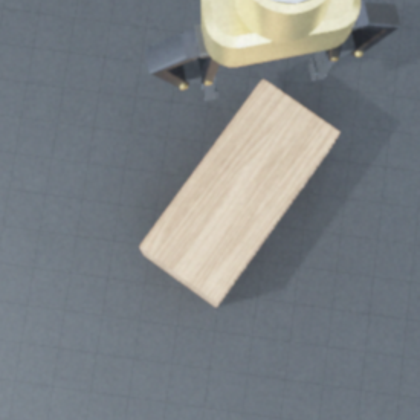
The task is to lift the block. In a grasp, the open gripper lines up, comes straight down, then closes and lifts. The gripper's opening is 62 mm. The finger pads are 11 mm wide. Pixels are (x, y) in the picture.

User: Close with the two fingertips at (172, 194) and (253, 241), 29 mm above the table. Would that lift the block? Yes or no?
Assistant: No
